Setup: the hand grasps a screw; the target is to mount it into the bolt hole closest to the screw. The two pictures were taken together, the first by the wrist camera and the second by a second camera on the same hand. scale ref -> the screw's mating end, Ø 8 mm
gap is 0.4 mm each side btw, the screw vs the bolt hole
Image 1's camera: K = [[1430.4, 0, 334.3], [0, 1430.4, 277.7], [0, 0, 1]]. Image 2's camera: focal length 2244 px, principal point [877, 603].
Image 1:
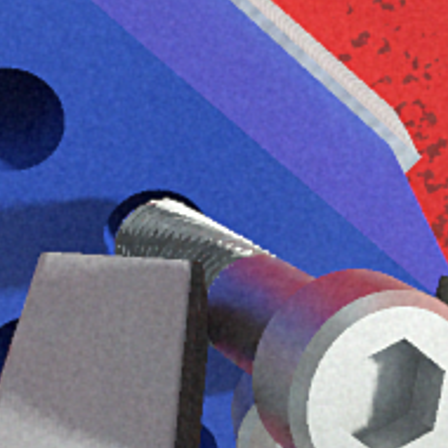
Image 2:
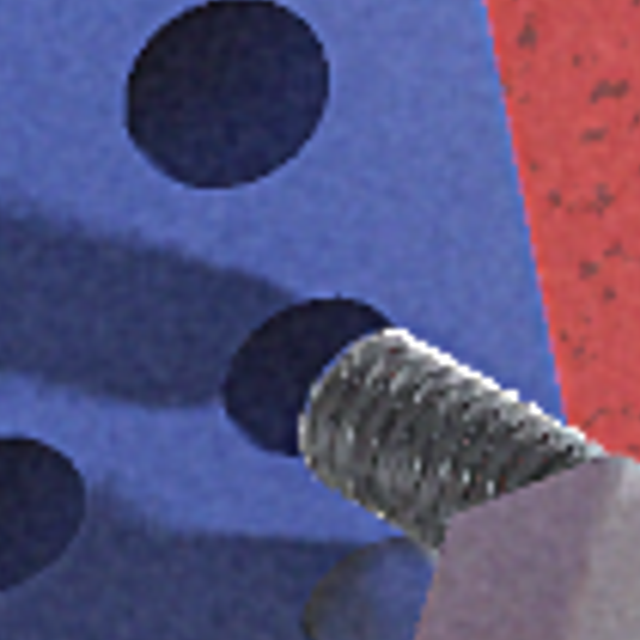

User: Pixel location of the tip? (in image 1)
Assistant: [158, 246]
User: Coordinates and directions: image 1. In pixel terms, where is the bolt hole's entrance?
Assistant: [157, 237]
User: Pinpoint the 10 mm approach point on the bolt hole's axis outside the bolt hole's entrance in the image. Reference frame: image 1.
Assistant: [162, 293]
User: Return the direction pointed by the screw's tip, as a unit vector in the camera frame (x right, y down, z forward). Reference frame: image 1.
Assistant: [-0.43, -0.23, 0.87]
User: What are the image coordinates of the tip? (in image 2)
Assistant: [358, 405]
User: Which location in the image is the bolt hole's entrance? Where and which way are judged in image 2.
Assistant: [314, 378]
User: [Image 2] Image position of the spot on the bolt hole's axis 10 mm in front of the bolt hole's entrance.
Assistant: [404, 501]
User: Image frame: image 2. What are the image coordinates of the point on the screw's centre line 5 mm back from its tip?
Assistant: [438, 452]
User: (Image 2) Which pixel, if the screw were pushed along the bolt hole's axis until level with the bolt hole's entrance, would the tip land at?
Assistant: [325, 360]
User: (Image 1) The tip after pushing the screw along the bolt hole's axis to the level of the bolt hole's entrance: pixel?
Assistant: [156, 226]
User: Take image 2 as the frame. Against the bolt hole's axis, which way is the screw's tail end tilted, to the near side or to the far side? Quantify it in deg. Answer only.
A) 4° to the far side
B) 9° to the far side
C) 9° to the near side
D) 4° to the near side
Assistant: B
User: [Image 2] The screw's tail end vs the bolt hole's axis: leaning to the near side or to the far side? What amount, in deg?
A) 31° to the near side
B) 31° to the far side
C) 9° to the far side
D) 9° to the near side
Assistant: C
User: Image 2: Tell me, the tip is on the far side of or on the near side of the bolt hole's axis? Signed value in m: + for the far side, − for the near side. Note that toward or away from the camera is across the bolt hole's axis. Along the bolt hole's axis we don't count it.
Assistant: -0.0005
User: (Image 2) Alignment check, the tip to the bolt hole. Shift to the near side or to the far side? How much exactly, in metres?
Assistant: far side, 0.0005 m
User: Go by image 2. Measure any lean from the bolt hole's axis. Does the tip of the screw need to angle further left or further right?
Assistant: Further right
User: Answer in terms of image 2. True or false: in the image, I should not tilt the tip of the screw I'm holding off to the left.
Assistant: True
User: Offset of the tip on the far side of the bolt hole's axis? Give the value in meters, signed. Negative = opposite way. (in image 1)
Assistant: -0.0010
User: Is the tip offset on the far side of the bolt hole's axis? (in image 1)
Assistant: no
